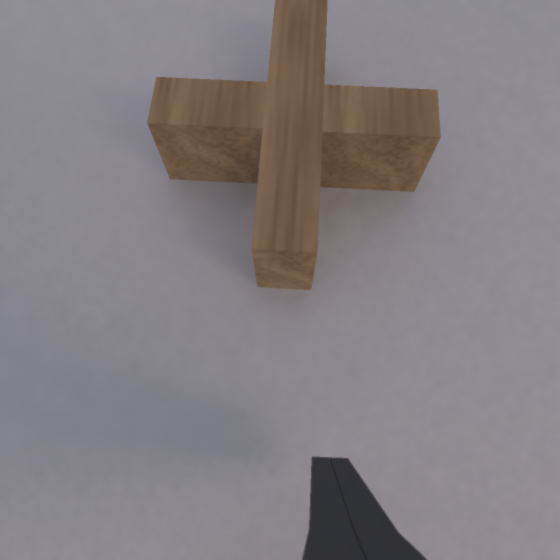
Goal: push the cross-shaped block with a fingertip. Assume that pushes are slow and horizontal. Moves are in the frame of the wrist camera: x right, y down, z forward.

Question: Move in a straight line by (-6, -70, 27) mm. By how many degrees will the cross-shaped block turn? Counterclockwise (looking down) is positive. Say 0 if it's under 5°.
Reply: 0

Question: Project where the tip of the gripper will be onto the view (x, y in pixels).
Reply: (296, 204)

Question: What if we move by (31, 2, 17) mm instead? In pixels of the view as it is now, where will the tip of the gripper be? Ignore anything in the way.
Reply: (435, 463)

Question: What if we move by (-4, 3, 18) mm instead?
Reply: (307, 466)

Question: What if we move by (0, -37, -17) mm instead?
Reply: (337, 337)
